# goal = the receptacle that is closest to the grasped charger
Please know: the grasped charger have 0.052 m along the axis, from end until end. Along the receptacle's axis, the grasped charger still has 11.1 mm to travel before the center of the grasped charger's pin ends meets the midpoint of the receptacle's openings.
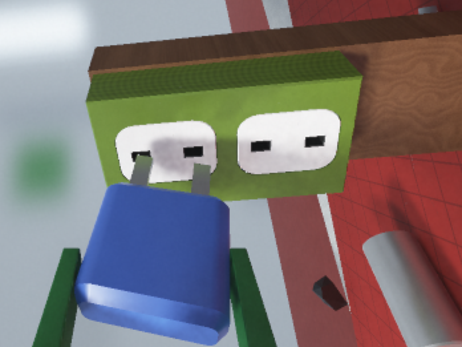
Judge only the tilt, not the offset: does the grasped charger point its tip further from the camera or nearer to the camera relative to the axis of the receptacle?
Nearer
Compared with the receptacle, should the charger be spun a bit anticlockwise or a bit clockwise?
anticlockwise
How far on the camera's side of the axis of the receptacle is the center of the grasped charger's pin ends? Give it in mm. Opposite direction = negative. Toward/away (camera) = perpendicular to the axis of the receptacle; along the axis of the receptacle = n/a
6.8
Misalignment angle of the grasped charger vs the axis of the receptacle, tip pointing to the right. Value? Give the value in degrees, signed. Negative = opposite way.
10
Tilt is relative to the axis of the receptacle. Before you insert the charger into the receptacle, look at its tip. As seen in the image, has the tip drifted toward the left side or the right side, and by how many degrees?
The right side, 10 degrees
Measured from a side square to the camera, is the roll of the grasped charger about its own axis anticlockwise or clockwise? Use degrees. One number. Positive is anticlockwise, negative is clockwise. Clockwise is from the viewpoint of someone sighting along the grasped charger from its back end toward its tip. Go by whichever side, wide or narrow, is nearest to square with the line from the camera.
5
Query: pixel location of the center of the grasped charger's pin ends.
(173, 162)
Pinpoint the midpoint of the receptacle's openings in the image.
(167, 154)
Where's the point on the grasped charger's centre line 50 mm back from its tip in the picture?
(148, 316)
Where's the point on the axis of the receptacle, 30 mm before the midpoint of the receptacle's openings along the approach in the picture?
(169, 220)
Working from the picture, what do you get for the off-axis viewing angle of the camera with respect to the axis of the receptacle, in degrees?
46 deg
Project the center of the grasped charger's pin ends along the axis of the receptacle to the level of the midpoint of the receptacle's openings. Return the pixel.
(172, 141)
